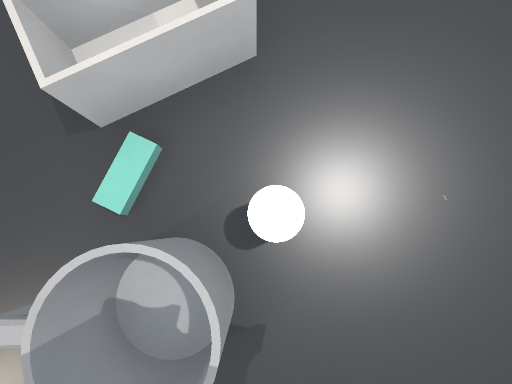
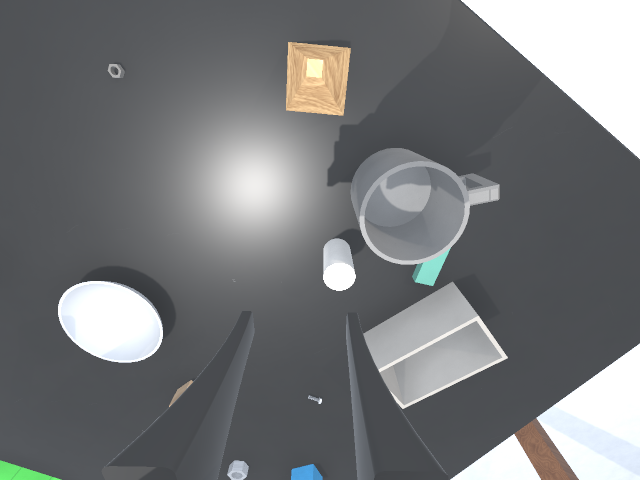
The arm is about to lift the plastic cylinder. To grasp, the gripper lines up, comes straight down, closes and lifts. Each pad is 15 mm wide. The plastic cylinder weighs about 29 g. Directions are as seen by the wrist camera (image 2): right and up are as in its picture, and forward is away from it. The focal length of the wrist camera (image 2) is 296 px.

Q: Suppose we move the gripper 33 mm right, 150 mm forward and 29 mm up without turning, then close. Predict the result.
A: It's held firmly, and lifts cleanly.

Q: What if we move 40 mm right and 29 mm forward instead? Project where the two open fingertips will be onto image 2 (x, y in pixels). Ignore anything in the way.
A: (331, 308) and (408, 309)

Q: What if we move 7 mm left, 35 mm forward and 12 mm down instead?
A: (254, 325) and (329, 326)

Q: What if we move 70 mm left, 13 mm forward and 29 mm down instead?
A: (129, 369) and (214, 370)

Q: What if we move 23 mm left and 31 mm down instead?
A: (207, 385) and (300, 386)
